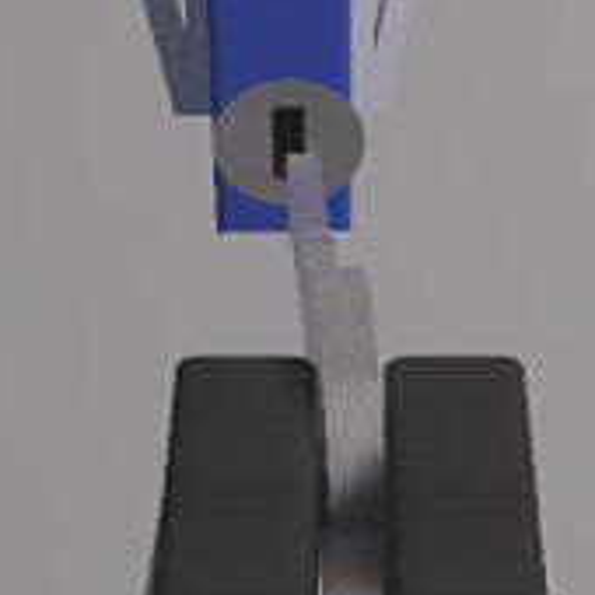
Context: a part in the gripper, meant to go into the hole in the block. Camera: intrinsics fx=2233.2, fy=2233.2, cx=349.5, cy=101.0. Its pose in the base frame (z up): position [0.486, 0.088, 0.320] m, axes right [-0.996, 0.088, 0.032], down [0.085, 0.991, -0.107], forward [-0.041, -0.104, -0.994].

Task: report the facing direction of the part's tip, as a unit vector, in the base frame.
[0.02, -0.49, -0.87]

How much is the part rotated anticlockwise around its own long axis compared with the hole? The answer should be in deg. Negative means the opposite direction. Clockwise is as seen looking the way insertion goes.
0.0

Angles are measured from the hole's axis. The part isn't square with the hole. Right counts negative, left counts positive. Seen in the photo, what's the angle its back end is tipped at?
-3.1°

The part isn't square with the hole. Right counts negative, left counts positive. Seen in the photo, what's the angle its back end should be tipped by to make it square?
3.1°

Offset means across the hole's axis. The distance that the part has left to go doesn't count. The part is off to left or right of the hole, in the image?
Right

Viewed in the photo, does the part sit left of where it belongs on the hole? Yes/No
No

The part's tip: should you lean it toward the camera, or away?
toward

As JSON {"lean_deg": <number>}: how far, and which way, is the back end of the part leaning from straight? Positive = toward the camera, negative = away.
{"lean_deg": 10.7}

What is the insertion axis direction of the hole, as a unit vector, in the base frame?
[-0.05, -0.64, -0.76]

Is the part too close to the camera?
Yes.

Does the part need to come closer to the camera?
No.

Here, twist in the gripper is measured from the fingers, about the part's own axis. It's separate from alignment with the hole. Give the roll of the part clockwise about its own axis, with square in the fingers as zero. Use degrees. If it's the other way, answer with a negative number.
-0.8

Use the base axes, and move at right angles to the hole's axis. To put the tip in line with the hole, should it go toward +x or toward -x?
+x

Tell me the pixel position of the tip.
[301, 172]

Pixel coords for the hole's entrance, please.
[288, 143]

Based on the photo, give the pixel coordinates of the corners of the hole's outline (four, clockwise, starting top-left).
[271, 107], [304, 106], [305, 178], [273, 178]

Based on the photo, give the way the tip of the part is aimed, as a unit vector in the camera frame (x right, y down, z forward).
[-0.09, -0.39, 0.92]

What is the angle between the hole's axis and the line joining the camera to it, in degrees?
35.1 degrees

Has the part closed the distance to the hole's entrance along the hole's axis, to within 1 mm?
no

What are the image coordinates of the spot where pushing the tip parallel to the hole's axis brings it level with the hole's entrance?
[300, 134]
